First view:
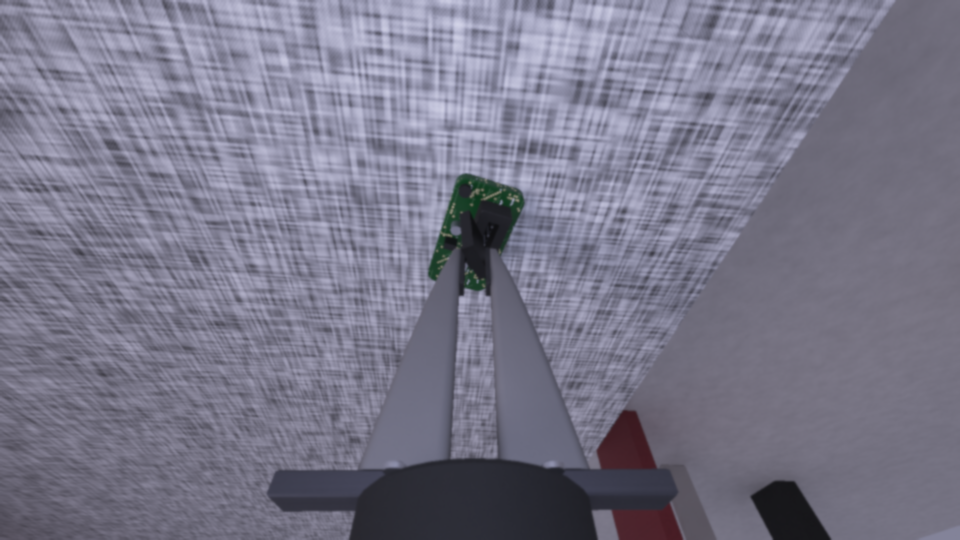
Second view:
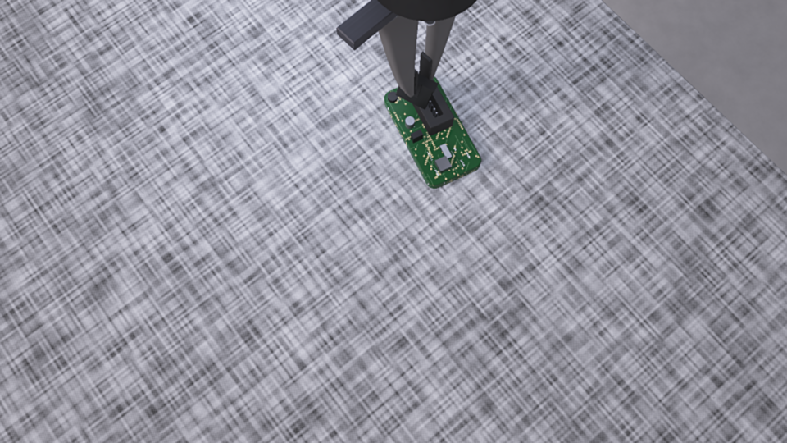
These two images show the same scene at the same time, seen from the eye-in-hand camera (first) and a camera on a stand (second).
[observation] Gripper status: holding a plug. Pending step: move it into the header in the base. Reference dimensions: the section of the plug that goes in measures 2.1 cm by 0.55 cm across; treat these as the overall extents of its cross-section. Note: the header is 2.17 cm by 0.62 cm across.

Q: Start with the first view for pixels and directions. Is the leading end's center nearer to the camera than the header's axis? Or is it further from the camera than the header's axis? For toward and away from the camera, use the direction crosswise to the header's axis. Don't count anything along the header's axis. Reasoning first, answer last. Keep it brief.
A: The first view: leading end at (471, 226), header at (487, 239)
The second view: leading end at (411, 99), header at (431, 102)
Let g be the gap along the axis, d the offset away from the first view's camera, and s the offset to the right in the first view
s ≈ -7.9 mm
In the first view it looks -7.2 mm out along the axis: 0.57 g + 0.82 d + 0.03 s = -7.2
In the second view it looks 0.4 mm out along the axis: 0.47 g - 0.54 d + 0.7 s = 0.4
Solving: g = 1.6 mm, d = -9.6 mm
Answer: nearer
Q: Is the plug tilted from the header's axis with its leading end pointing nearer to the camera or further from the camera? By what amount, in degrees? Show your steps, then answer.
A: Leading end at (471, 226)
20 mm back along its center line: (475, 253)
If it were straight, that would be at (471, 249)
The difference has a component of 4.1 px further from the camera
At about 1.7 px/mm, that's 4.1 / 1.7 = 2.4 mm
Its tail end leans asin(2.4 / 20) = 7° that way, so its leading end points nearer to the camera
Answer: 7° nearer
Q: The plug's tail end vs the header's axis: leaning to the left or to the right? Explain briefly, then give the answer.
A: Leading end at (471, 226)
20 mm back along its center line: (475, 253)
If it were straight, that would be at (471, 249)
The difference has a component of 3.5 px to the right
At about 2.12 px/mm, that's 3.5 / 2.12 = 1.7 mm
Its tail end leans asin(1.7 / 20) = 5° that way, so its leading end points to the left
Answer: right
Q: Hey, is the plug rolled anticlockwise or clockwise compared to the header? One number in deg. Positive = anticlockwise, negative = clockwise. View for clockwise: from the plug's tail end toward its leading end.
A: 39
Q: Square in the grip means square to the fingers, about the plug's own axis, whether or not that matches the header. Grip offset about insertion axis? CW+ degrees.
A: -21°
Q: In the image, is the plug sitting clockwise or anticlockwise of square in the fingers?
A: anticlockwise
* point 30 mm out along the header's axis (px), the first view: (488, 276)
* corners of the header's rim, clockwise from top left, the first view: (488, 221), (499, 224), (486, 256), (475, 253)
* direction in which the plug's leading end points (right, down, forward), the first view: [-0.09, -0.72, 0.69]
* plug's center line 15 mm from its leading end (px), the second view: (416, 88)
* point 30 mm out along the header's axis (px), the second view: (434, 78)
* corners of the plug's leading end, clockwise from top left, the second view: (398, 88), (428, 103), (424, 110), (395, 95)
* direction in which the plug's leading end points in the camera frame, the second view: [-0.14, 0.26, 0.95]
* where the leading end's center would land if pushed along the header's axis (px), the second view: (411, 100)
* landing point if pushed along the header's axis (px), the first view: (471, 224)
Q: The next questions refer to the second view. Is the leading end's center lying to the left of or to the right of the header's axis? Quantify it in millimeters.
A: 12.4 mm left
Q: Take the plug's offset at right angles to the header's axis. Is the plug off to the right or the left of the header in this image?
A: The left
